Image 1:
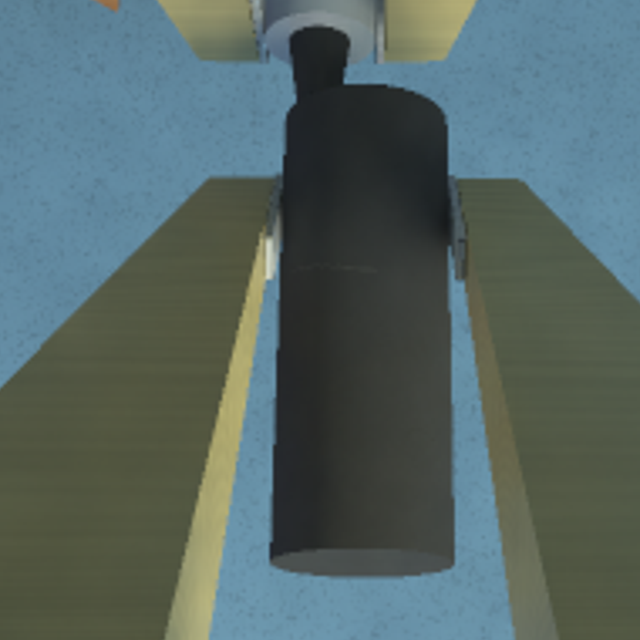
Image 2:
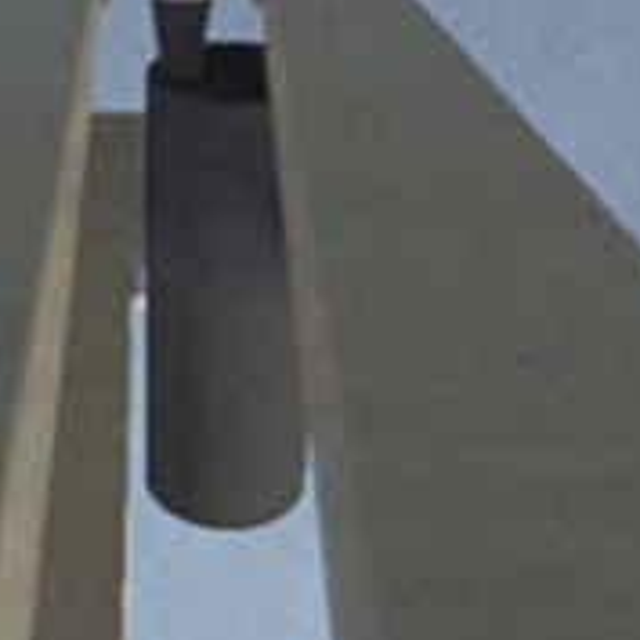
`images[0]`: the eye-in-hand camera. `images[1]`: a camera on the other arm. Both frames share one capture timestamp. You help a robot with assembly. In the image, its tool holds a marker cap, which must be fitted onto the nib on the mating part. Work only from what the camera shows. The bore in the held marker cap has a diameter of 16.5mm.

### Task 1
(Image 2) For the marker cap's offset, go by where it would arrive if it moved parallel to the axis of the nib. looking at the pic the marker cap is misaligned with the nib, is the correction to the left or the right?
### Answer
to the left
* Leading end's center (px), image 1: [366, 121]
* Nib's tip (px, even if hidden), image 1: [317, 119]
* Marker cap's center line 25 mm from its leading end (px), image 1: [364, 319]
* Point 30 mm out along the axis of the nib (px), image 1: [311, 359]
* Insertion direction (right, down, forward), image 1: [0.01, -0.92, 0.39]
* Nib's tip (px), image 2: [180, 69]
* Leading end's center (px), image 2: [233, 70]
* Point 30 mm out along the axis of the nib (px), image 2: [178, 312]
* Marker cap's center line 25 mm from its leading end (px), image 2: [229, 274]
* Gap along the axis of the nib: 0.1 mm
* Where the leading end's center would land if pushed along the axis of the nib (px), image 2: [233, 69]
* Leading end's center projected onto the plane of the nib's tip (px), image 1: [366, 120]
